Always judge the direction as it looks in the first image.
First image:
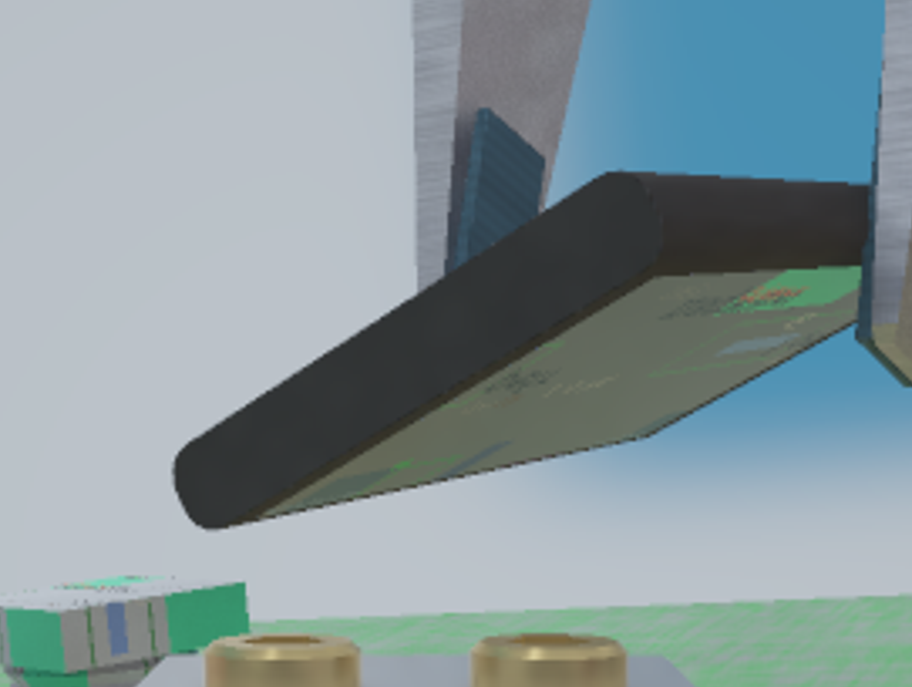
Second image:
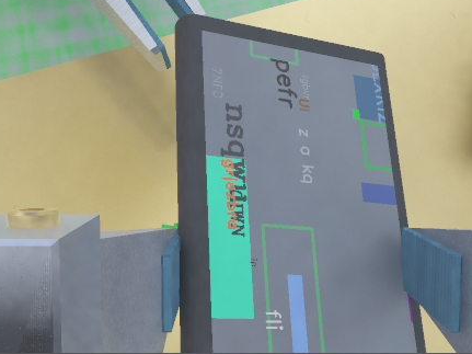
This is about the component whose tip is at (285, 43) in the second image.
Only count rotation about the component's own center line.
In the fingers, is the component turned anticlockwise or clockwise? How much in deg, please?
23° anticlockwise
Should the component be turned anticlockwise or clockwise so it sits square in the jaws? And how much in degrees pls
23° clockwise
